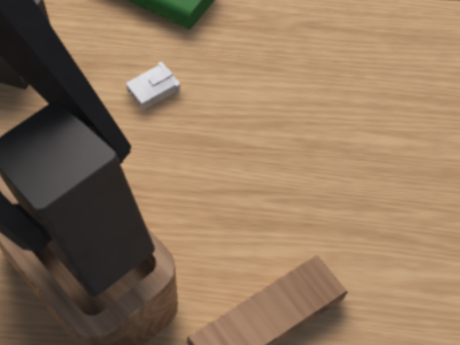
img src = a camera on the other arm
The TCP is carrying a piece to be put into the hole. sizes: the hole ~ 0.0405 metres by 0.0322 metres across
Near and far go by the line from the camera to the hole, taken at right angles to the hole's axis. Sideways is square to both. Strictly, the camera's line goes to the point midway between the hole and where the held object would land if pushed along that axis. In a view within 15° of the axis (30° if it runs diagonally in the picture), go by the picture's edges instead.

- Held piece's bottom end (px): (98, 244)
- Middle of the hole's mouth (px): (91, 252)
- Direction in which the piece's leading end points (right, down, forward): [0.21, 0.55, 0.81]
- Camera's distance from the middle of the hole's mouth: 22.3 cm
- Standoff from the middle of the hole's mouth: 6 mm

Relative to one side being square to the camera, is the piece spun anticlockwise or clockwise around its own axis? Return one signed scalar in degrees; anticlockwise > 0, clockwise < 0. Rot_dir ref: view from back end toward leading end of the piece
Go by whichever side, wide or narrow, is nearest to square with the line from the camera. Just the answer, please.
11

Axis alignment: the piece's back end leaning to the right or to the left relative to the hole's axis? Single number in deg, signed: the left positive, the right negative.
6

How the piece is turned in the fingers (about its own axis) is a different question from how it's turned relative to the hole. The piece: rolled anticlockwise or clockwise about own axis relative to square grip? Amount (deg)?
14° clockwise

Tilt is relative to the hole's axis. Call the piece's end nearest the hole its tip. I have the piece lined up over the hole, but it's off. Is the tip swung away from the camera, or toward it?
Toward the camera.

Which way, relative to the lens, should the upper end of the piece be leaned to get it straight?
Toward the lens
